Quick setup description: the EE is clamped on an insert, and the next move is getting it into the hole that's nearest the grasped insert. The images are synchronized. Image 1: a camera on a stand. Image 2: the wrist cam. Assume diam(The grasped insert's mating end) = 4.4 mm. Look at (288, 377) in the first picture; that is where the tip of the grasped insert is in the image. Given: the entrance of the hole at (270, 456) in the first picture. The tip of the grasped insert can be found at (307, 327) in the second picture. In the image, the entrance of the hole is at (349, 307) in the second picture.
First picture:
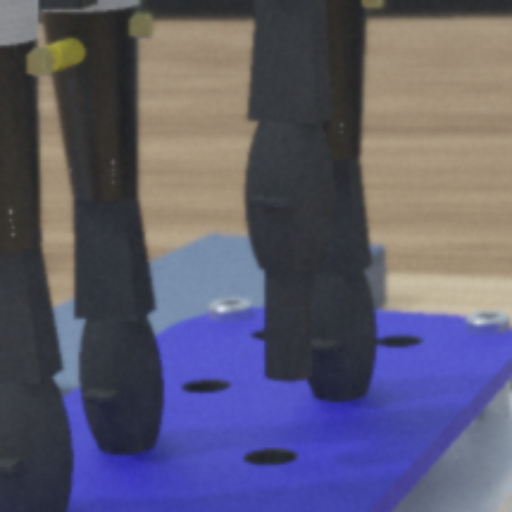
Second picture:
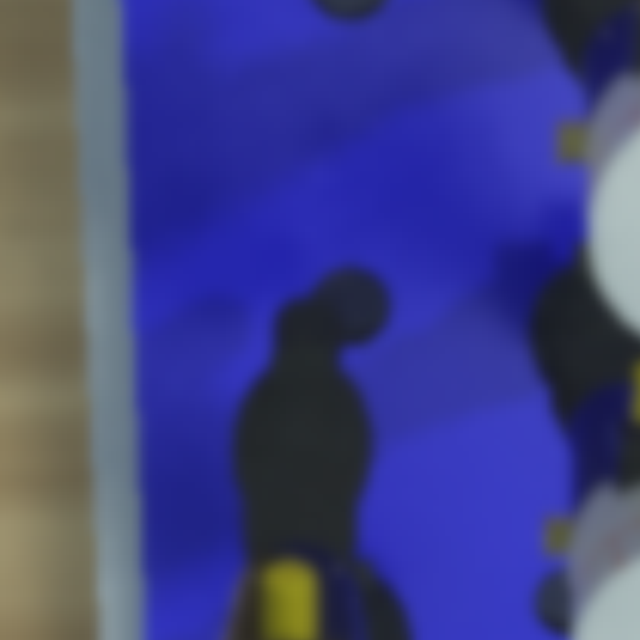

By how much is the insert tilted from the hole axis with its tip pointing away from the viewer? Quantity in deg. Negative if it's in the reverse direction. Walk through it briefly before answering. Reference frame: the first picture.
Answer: Tip at (288, 377)
30 mm back along its center line: (290, 42)
If it were straight, that would be at (270, 46)
The difference has a component of 4.0 px away from the viewer
At about 1.67 px/mm, that's 4.0 / 1.67 = 2.4 mm
Its back end leans asin(2.4 / 30) = 5° that way, so its tip points toward the viewer
So: -5
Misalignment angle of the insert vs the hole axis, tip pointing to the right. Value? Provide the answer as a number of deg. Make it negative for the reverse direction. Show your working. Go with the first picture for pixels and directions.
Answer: Tip at (288, 377)
30 mm back along its center line: (290, 42)
If it were straight, that would be at (270, 46)
The difference has a component of 20.0 px to the right
At about 11.34 px/mm, that's 20.0 / 11.34 = 1.8 mm
Its back end leans asin(1.8 / 30) = 3° that way, so its tip points to the left
So: -3
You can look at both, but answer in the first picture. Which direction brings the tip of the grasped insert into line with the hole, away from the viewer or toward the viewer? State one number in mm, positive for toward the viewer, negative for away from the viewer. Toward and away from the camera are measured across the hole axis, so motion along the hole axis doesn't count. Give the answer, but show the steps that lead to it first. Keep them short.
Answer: The first picture: tip at (288, 377), hole at (270, 456)
The second picture: tip at (307, 327), hole at (349, 307)
Let g be the gap along the axis, d the offset away from the first picture's camera, and s the offset to the right in the first picture
s ≈ 2.1 mm
In the first picture it looks 7.3 mm out along the axis: 0.95 g + 0.32 d = 7.3
In the second picture it looks 1.0 mm out along the axis: 0.3 g + 0.91 d + 0.29 s = 1.0
Solving: g = 8.5 mm, d = -2.4 mm
So: -2.4
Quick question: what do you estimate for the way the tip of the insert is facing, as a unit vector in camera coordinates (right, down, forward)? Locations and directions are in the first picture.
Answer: [-0.02, 0.94, 0.34]
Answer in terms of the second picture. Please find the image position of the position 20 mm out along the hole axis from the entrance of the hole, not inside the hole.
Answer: (356, 411)
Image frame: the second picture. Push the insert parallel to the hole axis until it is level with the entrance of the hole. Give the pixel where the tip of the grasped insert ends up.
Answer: (306, 286)
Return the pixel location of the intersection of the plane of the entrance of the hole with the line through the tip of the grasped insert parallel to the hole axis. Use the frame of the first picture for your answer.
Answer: (292, 463)
